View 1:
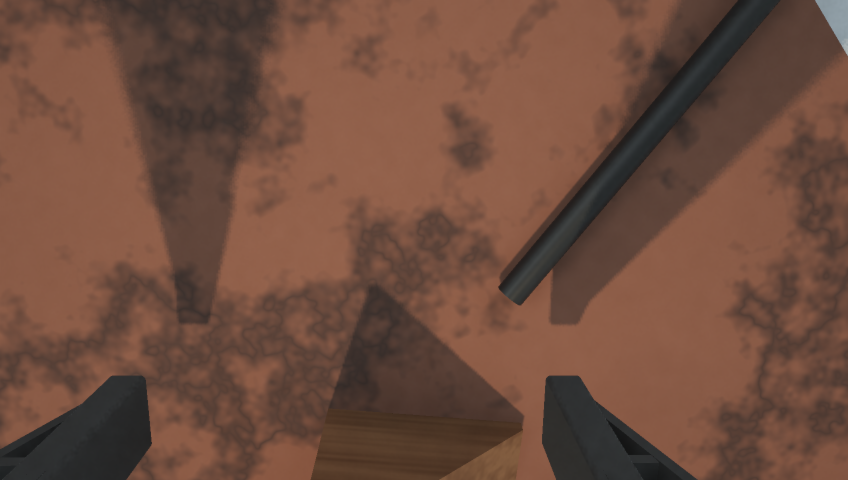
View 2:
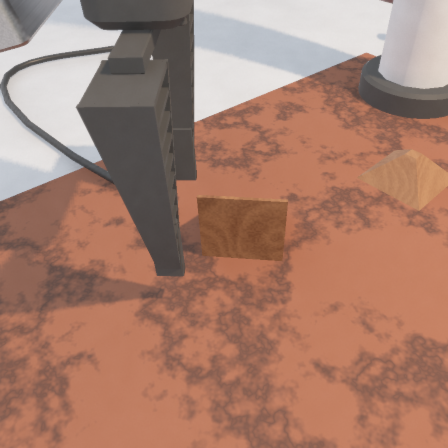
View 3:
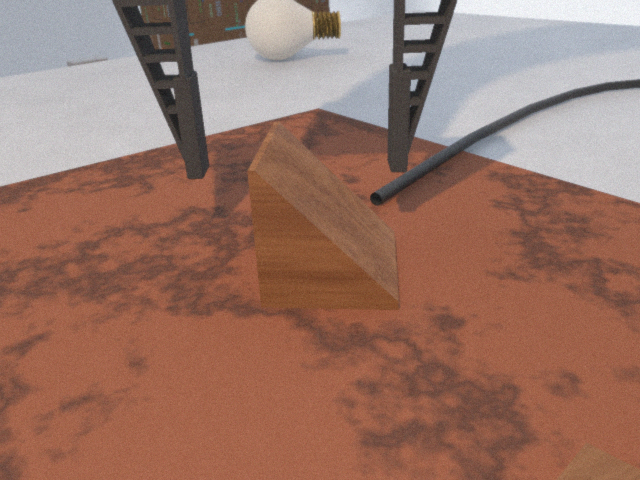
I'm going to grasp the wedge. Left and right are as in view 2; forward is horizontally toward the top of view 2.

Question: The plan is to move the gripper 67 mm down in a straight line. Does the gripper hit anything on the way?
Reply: Yes.
